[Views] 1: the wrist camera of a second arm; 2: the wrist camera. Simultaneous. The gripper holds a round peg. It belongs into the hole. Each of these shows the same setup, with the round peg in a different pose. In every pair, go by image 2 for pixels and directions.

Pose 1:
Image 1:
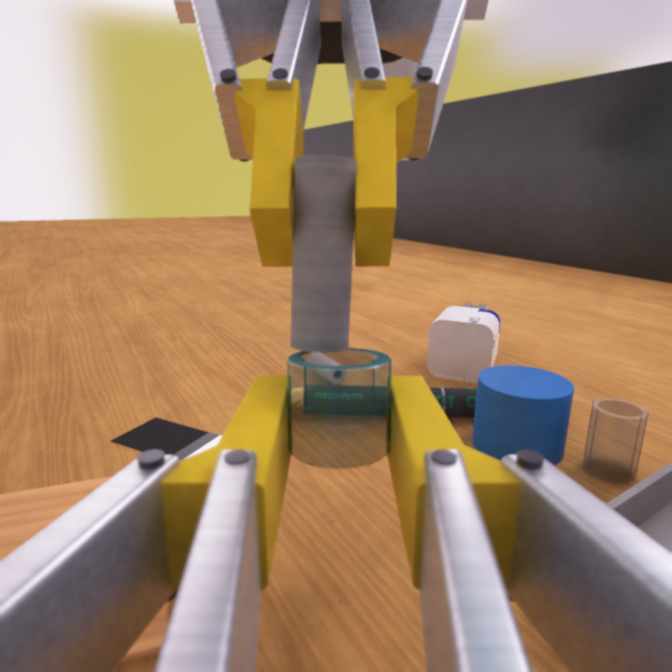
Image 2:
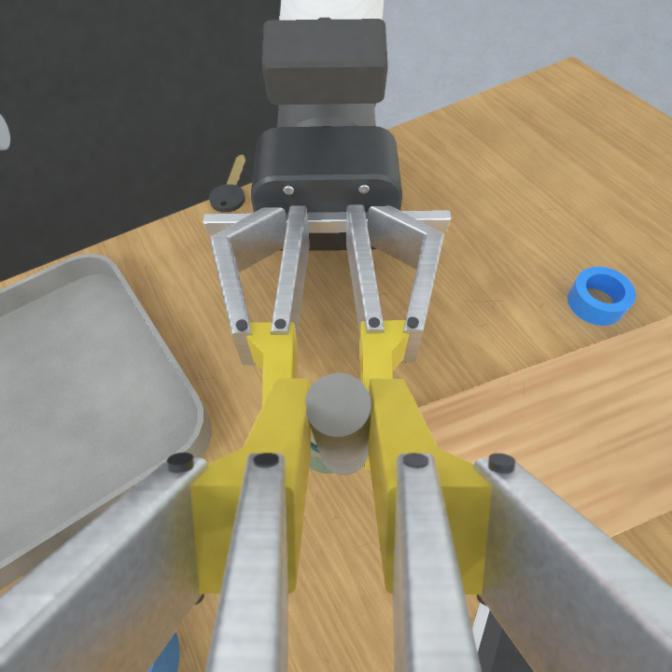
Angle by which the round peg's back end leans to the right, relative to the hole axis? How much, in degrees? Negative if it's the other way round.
-3

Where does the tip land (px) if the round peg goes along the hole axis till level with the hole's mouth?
(344, 450)

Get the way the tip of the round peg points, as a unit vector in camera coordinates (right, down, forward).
[0.05, 0.44, 0.90]

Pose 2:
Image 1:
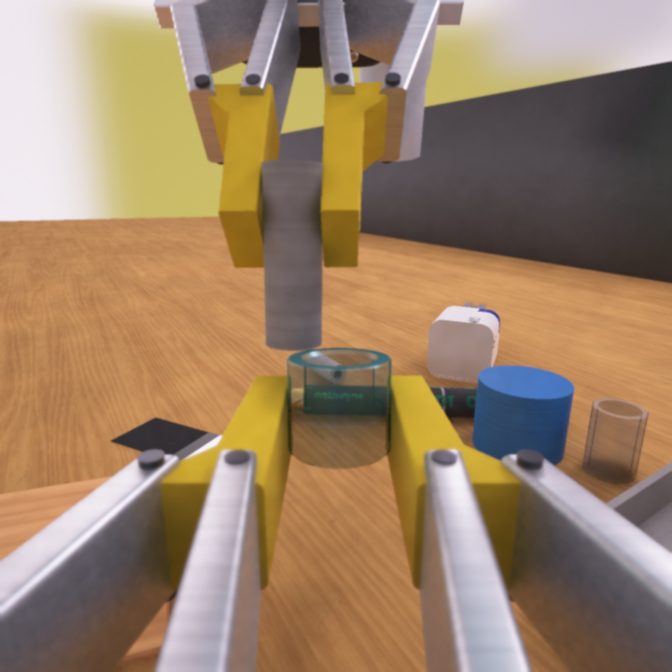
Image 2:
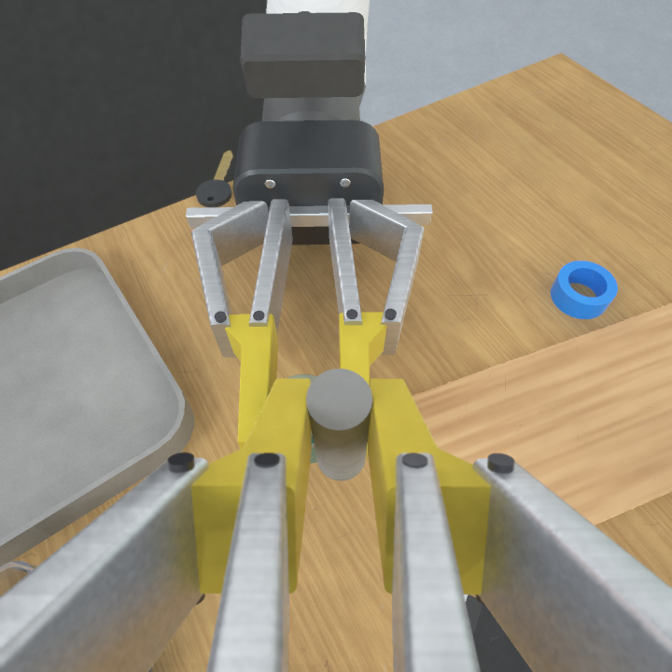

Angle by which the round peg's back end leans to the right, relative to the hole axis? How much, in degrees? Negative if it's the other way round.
-1

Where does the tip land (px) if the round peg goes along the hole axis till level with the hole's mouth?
(341, 456)

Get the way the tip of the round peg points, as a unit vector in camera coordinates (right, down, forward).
[0.02, 0.50, 0.87]

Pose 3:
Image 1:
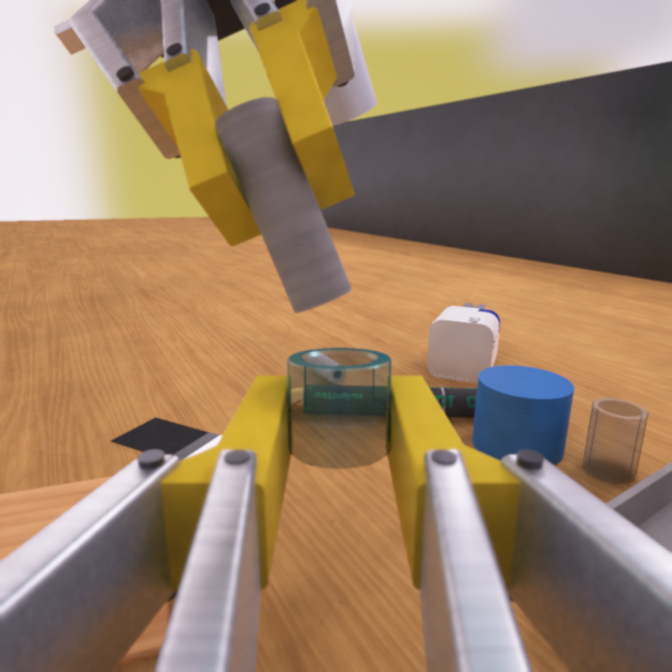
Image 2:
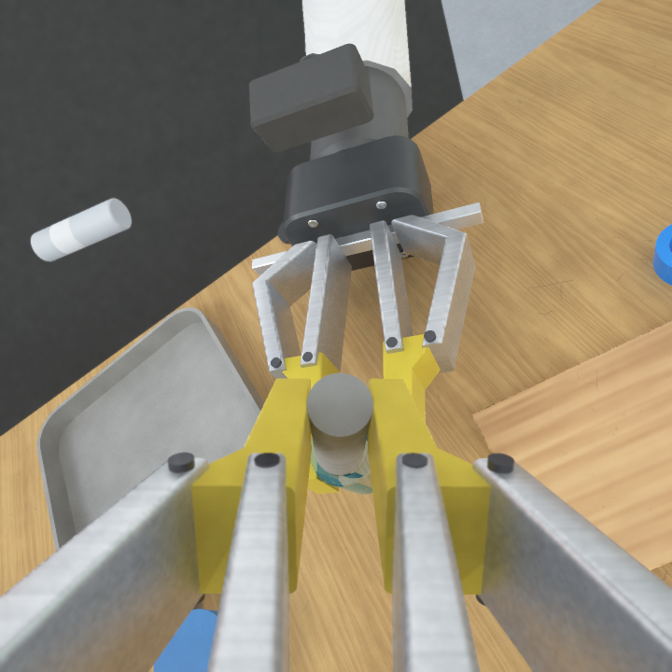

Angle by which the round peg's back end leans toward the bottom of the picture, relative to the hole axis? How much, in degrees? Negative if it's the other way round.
-12

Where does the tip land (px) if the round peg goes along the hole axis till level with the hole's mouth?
(353, 457)

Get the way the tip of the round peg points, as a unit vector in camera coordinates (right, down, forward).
[0.00, 0.44, 0.90]

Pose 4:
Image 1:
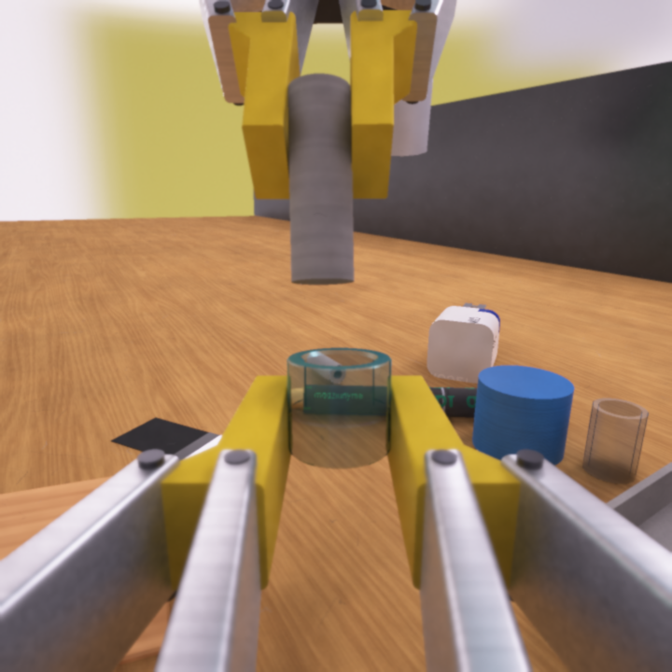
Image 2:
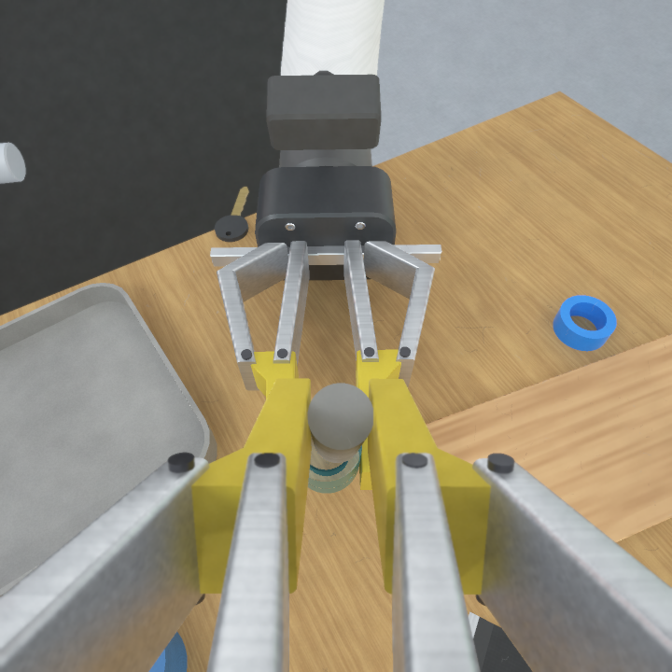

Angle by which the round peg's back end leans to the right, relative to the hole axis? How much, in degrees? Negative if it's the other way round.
1

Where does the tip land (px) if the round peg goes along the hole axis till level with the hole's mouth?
(337, 452)

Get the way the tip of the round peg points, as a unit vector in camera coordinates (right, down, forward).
[-0.02, 0.31, 0.95]

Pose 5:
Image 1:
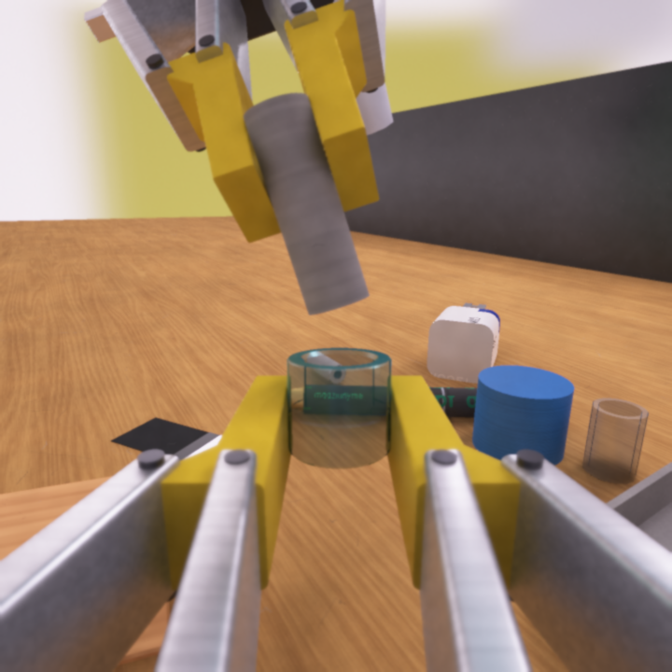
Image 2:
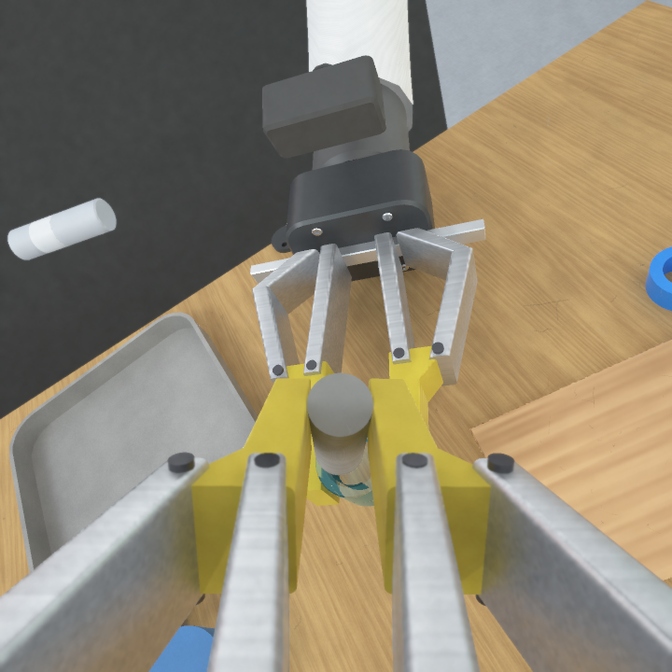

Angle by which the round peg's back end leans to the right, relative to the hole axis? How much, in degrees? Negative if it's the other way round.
18

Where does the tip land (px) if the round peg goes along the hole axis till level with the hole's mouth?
(350, 458)

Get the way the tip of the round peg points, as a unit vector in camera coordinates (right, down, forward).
[0.00, 0.44, 0.90]

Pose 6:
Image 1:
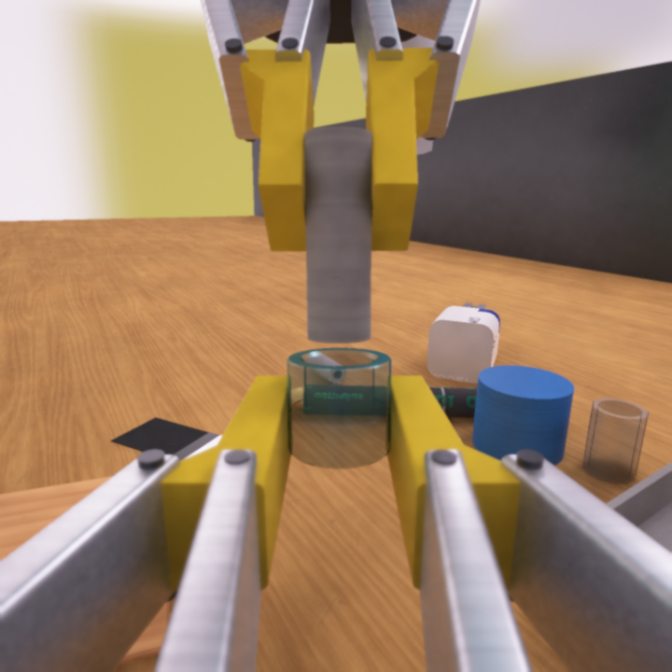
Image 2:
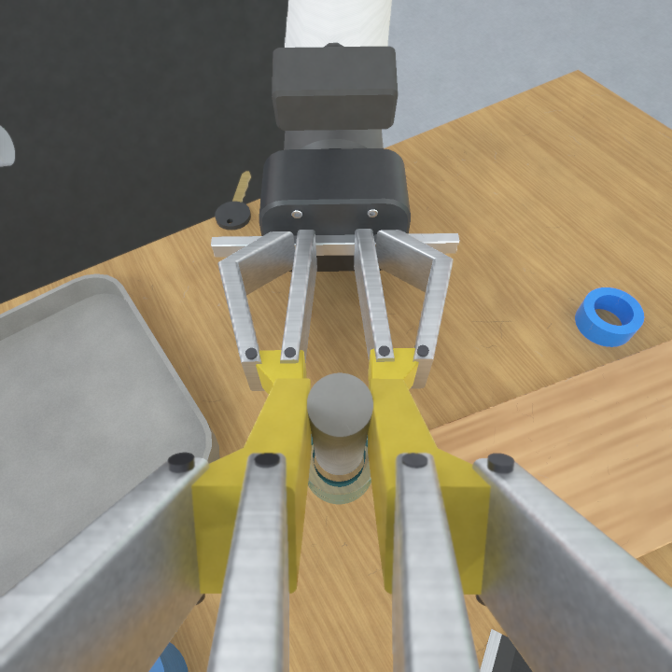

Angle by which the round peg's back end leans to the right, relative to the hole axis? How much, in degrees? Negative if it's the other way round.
0

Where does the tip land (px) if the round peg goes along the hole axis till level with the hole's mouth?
(339, 453)

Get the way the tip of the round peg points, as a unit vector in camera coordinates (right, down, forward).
[0.00, 0.44, 0.90]
